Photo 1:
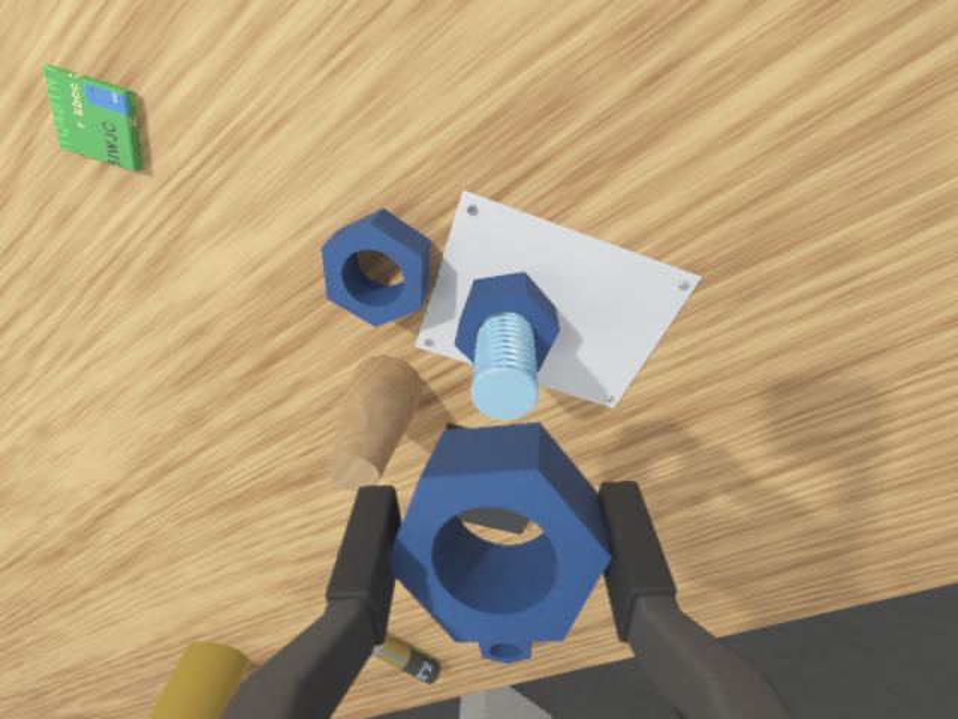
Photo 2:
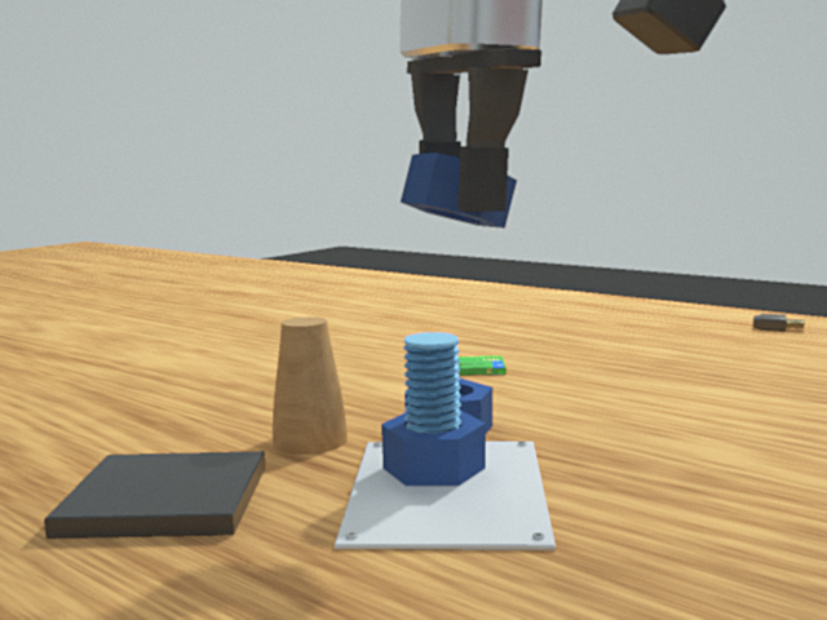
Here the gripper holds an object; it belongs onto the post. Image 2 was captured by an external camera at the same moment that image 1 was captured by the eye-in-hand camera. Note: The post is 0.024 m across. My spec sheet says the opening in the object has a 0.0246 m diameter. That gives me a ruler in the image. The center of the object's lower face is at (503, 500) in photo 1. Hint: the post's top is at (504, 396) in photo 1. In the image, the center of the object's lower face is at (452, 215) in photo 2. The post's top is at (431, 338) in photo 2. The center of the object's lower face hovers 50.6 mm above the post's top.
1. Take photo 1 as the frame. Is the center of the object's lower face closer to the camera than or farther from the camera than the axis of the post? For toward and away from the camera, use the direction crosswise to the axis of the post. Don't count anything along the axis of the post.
Closer
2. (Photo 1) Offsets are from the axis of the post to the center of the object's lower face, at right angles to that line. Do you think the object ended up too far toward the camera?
Yes
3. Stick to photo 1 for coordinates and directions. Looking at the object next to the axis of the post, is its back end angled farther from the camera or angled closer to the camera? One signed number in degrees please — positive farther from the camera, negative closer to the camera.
-18
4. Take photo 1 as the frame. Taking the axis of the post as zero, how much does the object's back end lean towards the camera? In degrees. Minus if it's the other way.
18
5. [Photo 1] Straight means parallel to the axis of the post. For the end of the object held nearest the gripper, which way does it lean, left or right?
left
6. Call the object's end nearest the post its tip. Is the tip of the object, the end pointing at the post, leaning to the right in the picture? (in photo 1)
Yes
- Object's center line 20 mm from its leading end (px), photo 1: (493, 561)
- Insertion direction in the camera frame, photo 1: [0.05, -0.55, 0.84]
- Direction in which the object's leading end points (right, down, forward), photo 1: [0.14, -0.26, 0.96]
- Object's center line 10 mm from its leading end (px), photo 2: (458, 191)
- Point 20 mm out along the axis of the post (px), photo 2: (429, 290)
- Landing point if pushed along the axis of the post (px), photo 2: (454, 336)
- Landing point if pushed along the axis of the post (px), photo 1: (506, 372)
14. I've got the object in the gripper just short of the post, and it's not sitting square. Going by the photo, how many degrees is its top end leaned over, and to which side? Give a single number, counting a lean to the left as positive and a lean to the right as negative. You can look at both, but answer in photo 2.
-15°
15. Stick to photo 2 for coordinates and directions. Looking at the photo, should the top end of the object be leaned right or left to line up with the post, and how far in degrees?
Left, 15°
